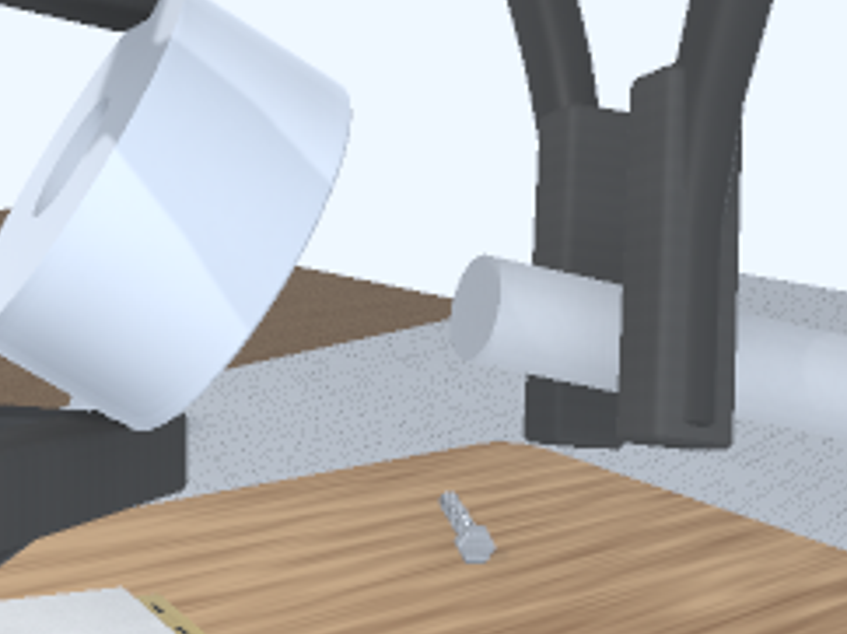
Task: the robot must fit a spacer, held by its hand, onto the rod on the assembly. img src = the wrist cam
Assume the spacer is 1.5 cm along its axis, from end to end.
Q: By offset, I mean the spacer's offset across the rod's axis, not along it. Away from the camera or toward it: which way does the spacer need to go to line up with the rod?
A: away

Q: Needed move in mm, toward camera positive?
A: -6 mm

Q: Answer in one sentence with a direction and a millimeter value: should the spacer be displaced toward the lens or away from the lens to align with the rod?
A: It should be displaced 6 mm away from the lens.

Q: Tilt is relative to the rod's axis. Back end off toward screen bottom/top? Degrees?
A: Toward screen top, 18°

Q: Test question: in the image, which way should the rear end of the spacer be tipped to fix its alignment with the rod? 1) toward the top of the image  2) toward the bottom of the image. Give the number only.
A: 2

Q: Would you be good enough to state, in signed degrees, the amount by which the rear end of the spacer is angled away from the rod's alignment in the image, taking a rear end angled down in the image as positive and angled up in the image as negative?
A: -18°
